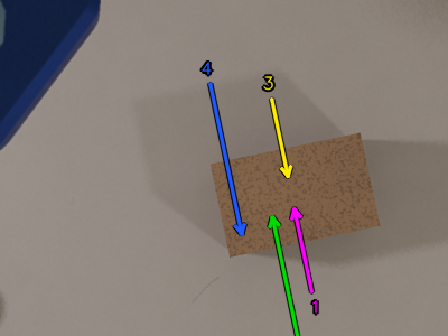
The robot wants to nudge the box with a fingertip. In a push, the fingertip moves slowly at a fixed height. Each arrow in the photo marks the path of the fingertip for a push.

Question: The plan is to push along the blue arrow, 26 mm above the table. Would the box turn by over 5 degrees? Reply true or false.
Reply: true
